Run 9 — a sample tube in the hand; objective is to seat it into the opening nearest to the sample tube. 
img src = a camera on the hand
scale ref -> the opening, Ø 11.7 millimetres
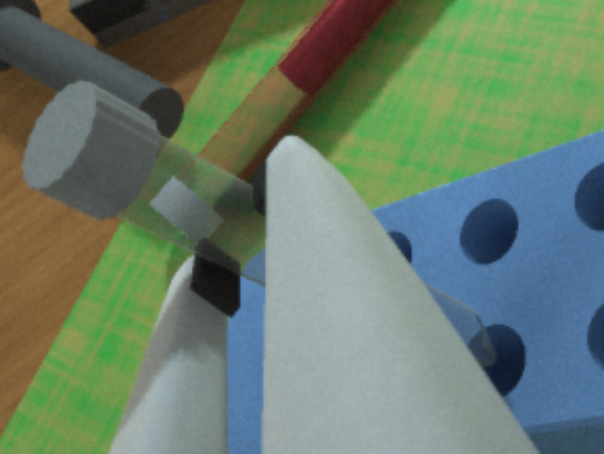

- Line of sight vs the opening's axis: 39 degrees
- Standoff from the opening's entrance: 0.2 mm
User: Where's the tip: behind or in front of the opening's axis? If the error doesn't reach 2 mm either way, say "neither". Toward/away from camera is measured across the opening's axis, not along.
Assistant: neither
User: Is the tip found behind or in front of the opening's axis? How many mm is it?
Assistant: Behind, 0.8 mm
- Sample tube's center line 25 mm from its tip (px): (388, 304)
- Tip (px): (489, 357)
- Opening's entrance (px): (493, 361)
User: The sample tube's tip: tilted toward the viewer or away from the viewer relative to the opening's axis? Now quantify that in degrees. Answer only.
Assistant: Away, 2 degrees
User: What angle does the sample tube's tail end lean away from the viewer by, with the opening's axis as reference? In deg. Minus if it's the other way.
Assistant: -2
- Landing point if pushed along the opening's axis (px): (490, 357)
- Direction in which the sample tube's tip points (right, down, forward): [0.70, 0.46, 0.54]
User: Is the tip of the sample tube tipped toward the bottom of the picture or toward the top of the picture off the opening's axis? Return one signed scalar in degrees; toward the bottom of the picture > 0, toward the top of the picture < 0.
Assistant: 0
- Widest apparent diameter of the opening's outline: 77 px
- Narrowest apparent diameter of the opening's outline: 62 px
